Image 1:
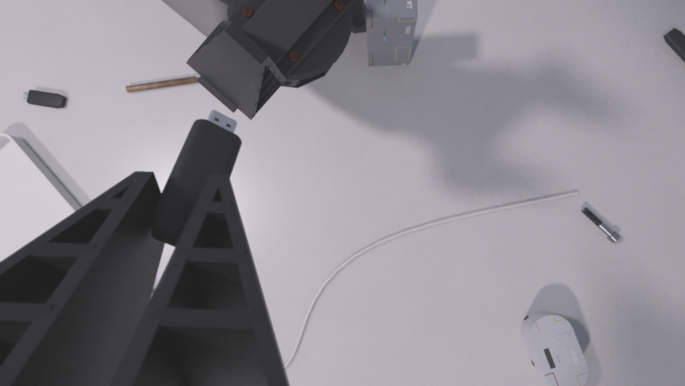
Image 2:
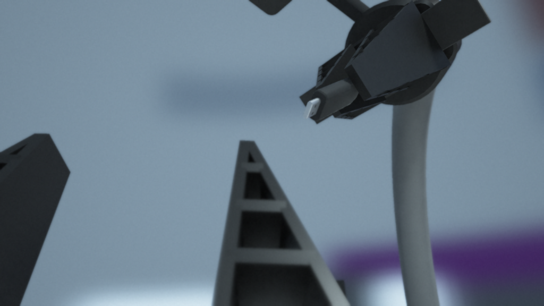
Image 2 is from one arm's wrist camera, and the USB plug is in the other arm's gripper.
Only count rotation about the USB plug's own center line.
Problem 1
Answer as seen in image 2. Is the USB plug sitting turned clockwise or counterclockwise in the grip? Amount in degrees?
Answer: 32° counterclockwise
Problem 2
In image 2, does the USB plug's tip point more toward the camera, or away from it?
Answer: toward
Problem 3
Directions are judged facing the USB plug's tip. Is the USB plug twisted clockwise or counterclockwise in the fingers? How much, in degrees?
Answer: 32° counterclockwise
